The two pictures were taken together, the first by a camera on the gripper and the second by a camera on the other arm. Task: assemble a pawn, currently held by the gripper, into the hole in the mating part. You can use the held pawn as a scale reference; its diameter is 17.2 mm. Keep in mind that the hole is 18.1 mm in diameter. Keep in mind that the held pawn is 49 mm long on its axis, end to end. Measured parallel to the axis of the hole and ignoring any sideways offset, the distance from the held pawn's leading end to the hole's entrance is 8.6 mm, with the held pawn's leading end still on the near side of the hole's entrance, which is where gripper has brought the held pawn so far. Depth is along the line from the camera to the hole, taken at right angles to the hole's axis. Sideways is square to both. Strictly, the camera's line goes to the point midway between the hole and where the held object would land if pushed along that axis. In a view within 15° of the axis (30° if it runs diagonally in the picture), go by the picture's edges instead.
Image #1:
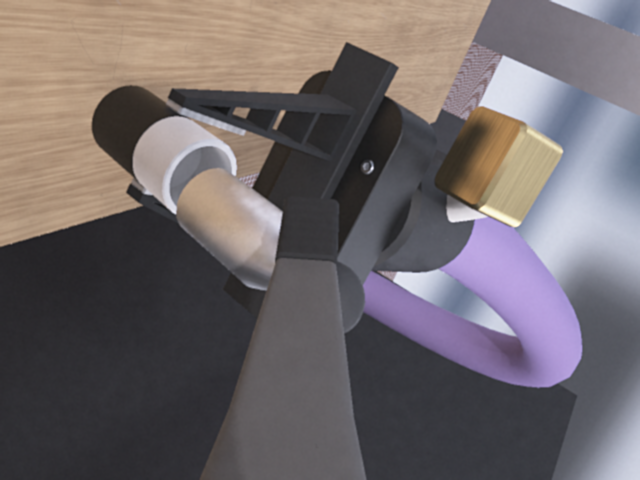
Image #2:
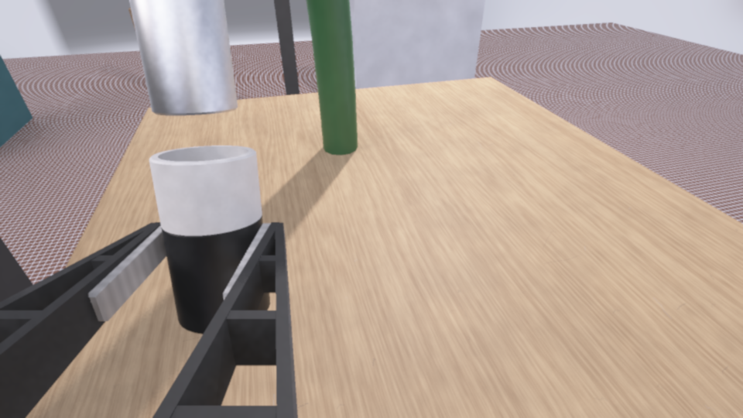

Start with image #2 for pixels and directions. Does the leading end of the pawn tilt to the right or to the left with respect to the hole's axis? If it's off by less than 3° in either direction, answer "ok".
ok
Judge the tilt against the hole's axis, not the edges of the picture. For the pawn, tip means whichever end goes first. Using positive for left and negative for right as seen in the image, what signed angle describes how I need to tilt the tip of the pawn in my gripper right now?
1.5°
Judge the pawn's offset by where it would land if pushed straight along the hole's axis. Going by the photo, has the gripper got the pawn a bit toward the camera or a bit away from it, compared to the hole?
A bit away from the camera, 4.1 mm.
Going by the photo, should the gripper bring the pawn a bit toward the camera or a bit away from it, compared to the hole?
A bit toward the camera, 4.1 mm.
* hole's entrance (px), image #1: (201, 179)
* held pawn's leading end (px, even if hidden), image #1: (206, 200)
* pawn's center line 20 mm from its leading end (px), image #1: (259, 243)
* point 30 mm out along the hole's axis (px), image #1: (276, 238)
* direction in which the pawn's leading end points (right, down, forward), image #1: [-0.66, -0.50, 0.55]
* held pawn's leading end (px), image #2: (196, 111)
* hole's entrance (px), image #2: (204, 153)
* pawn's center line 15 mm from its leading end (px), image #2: (184, 36)
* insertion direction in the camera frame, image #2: [0.00, 0.95, 0.31]
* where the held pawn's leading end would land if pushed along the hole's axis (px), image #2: (202, 150)
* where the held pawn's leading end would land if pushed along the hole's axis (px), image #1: (187, 184)
